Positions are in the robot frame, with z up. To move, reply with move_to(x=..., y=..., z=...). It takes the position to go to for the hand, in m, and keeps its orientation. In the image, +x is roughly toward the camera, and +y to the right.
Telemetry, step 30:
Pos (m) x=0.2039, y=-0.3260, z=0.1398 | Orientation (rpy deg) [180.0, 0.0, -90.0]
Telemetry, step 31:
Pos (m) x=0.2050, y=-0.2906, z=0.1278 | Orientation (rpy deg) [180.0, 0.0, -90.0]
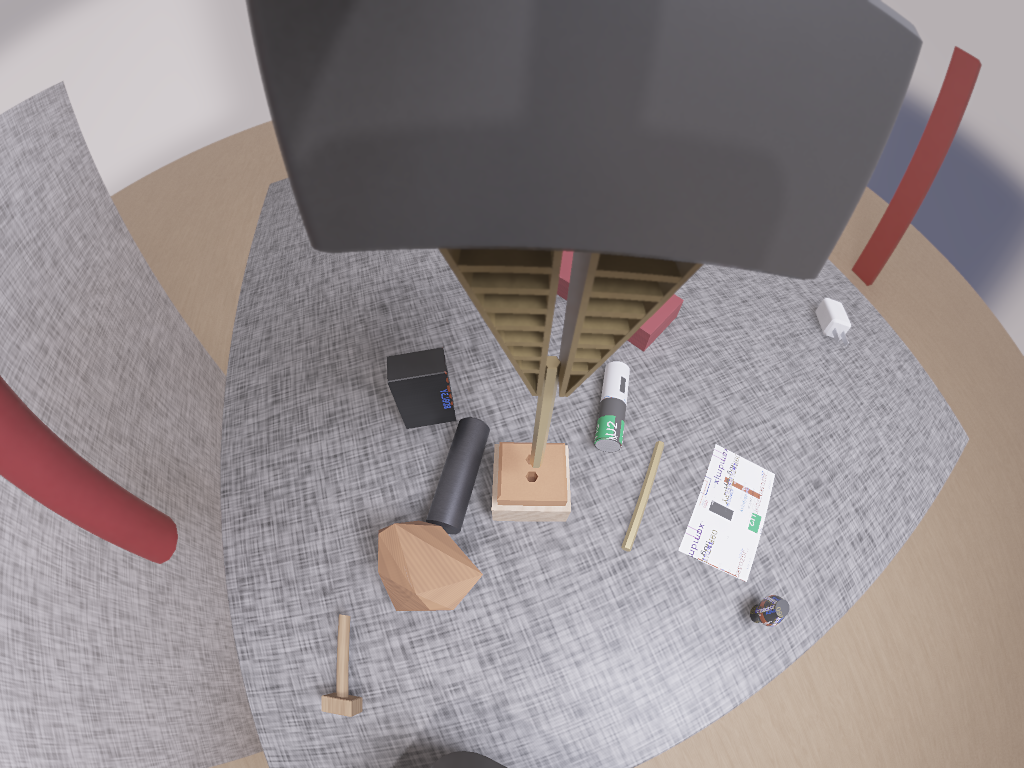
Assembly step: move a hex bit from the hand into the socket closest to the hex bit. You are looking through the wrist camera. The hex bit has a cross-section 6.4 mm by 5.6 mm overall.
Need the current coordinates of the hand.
x=0.2050, y=-0.2906, z=0.1278
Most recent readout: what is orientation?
[180.0, 0.0, -90.0]
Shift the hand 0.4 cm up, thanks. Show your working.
Now at x=0.2050, y=-0.2906, z=0.1278
Move by x=0.0000, y=0.0000, z=0.0040
x: 0.2050 + 0.0000 = 0.2050
y: -0.2906 + 0.0000 = -0.2906
z: 0.1278 + 0.0040 = 0.1318
=> move_to(x=0.2050, y=-0.2906, z=0.1318)
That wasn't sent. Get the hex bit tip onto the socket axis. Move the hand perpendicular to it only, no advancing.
move_to(x=0.2022, y=-0.2913, z=0.1278)
